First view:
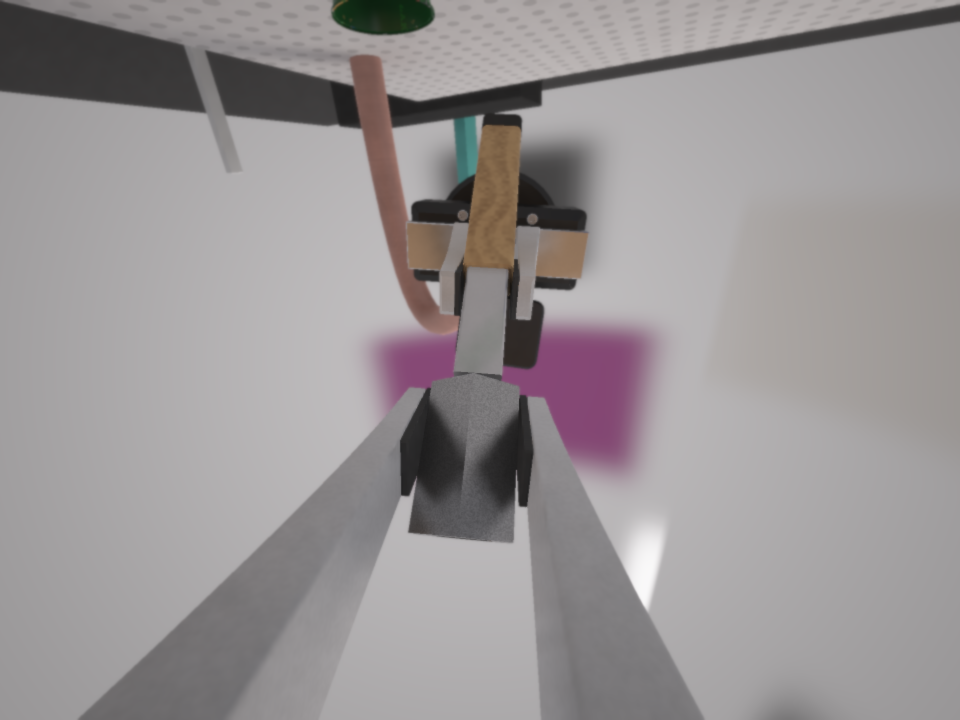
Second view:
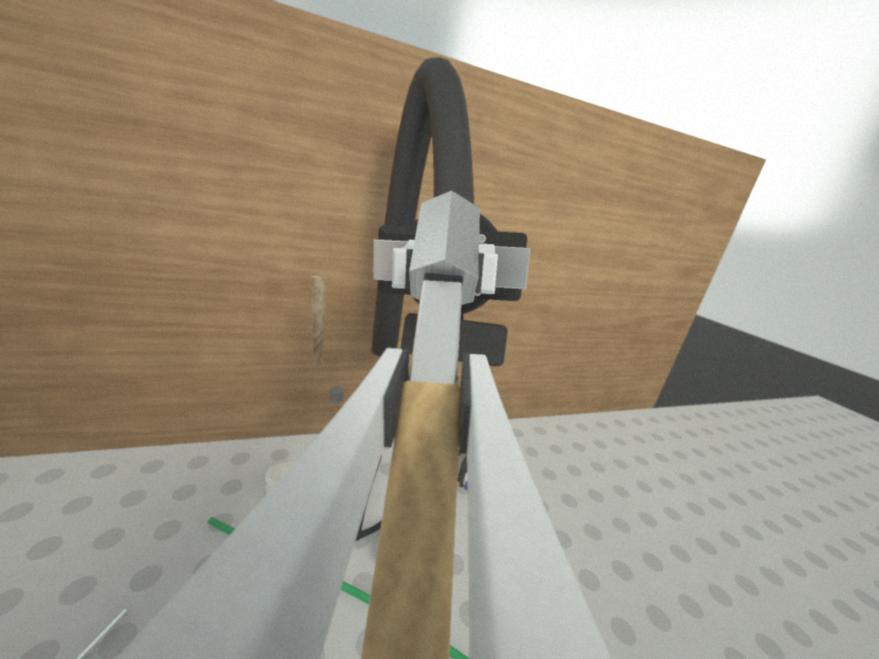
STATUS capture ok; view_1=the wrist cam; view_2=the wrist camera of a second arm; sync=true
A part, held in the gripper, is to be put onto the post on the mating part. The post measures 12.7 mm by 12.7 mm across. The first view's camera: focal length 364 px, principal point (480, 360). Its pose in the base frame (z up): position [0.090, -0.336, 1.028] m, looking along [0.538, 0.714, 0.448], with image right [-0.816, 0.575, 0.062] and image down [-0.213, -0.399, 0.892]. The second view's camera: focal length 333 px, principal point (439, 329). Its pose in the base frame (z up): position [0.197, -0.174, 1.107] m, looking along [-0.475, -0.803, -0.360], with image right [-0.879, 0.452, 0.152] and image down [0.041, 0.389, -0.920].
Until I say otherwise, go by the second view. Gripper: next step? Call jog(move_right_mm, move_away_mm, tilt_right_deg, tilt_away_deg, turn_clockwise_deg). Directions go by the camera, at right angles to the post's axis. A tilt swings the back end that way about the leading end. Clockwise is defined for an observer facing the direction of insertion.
jog(0.0, 0.0, 0, 0, 2)
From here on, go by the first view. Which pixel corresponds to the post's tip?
(477, 382)
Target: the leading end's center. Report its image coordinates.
(476, 392)
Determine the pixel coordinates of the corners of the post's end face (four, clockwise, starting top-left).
(453, 371), (502, 374), (500, 393), (456, 390)
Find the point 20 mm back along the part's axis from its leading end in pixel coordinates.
(469, 468)
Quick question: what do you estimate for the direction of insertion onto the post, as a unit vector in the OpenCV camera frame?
[0.09, -0.89, 0.46]
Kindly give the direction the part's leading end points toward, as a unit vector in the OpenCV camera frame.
[0.09, -0.89, 0.46]
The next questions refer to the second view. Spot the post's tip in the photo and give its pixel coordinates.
(442, 294)
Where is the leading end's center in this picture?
(442, 287)
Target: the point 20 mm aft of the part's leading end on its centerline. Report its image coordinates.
(446, 246)
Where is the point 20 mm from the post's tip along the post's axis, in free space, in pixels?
(446, 252)
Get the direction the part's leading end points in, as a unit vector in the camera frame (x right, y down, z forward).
[-0.08, 0.83, -0.55]
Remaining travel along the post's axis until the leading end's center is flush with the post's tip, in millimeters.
2.9 mm
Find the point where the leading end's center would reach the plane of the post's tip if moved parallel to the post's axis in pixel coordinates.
(442, 294)
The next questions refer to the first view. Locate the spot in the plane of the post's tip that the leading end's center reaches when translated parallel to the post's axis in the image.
(477, 382)
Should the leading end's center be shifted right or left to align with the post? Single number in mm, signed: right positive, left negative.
0.0
